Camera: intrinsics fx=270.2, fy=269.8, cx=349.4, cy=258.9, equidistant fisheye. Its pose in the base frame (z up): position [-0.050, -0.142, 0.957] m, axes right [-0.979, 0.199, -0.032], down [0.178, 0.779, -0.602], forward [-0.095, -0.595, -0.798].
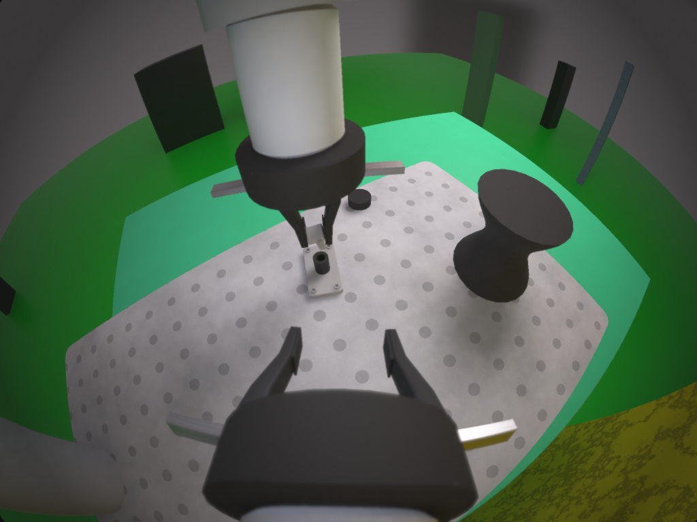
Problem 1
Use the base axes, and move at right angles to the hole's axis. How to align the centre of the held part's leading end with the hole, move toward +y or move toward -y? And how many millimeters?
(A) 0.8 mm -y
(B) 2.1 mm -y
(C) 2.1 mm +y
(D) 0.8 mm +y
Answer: B
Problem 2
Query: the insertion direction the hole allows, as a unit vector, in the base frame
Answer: [0.00, 0.00, -1.00]
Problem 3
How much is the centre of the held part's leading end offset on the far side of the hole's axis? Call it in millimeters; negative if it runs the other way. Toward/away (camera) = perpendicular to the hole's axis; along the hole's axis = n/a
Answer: -2.1
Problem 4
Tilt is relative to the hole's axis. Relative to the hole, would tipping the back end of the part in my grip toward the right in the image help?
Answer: Yes
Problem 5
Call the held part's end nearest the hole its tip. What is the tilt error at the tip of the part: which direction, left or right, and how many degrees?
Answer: Right, 9°
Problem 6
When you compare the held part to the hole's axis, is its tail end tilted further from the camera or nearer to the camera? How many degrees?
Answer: nearer, 17 degrees
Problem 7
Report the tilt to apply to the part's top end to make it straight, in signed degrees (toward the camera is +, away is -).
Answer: -17°
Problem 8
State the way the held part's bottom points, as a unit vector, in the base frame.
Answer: [-0.15, -0.29, -0.95]
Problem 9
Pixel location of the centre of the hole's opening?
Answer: (320, 257)
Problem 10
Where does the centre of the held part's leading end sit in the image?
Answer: (322, 246)
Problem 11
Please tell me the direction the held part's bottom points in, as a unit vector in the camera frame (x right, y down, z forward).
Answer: [0.12, 0.32, 0.94]
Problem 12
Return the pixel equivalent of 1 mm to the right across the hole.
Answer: 1.0
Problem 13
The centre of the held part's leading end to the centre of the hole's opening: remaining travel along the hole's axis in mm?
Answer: 17.2 mm
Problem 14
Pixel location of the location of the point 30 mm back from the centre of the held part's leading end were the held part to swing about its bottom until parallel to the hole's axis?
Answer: (318, 223)
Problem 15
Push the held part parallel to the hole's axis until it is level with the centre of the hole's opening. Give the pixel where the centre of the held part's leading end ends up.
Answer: (324, 258)
